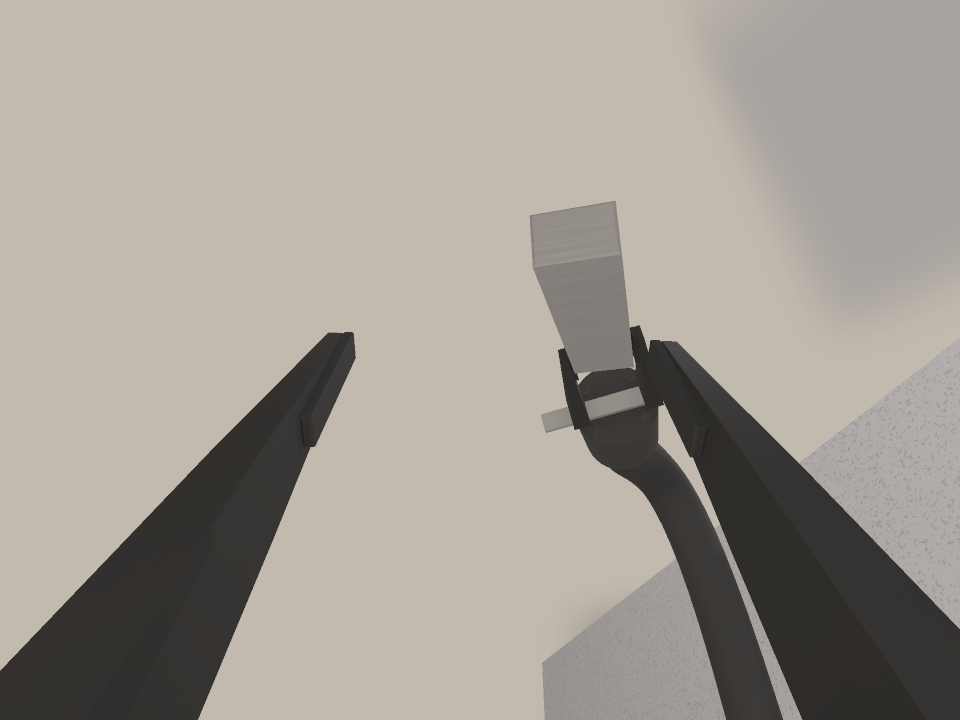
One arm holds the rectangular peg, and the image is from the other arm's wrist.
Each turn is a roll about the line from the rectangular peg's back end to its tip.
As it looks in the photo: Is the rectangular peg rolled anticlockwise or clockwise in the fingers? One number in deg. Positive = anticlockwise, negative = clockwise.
-11
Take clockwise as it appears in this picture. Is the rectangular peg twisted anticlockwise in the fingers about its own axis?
No
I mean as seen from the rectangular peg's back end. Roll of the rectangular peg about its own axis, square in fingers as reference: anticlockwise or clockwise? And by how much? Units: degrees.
Anticlockwise, 11°
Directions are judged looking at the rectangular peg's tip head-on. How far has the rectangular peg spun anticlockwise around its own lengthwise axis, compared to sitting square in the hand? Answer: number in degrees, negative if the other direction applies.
-11
